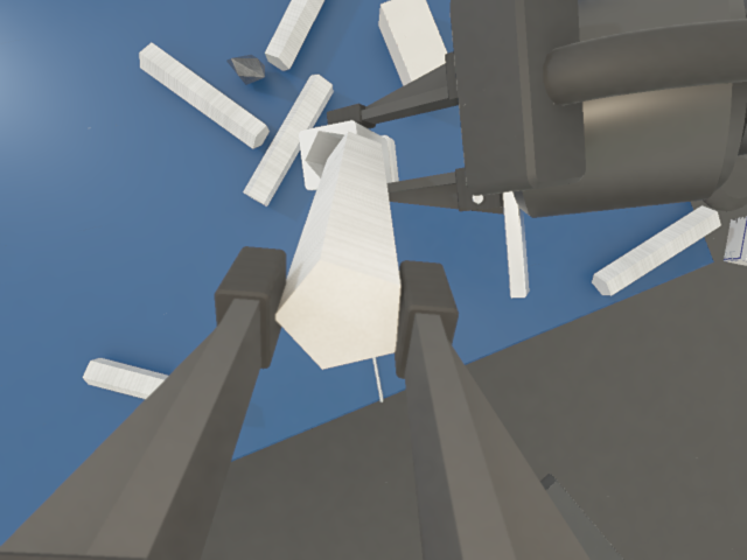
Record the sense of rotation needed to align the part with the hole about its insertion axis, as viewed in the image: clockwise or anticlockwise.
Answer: anticlockwise
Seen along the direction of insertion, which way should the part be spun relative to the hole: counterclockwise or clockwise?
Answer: It should be spun counterclockwise.
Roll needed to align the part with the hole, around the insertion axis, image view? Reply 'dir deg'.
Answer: ccw 12
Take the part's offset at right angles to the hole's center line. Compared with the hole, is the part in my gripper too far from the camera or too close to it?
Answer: It's too close to the camera.
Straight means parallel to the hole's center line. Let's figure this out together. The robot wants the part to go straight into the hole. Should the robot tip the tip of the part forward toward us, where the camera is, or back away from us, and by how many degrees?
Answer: Forward toward us, 23 degrees.
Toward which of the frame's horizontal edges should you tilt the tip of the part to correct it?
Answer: Toward the bottom edge
